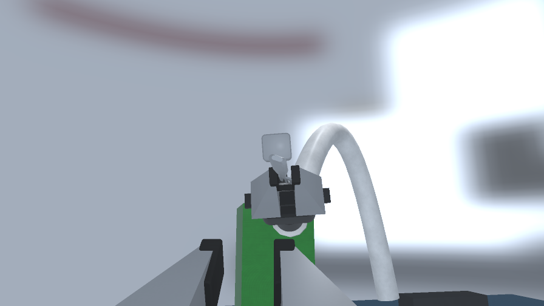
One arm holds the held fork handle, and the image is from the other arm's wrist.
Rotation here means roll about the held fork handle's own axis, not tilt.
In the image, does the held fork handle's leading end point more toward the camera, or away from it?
Toward
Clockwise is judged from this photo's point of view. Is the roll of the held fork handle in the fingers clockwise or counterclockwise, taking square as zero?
Clockwise
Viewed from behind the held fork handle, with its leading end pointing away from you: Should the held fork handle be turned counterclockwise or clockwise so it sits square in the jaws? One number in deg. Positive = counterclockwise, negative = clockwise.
-22
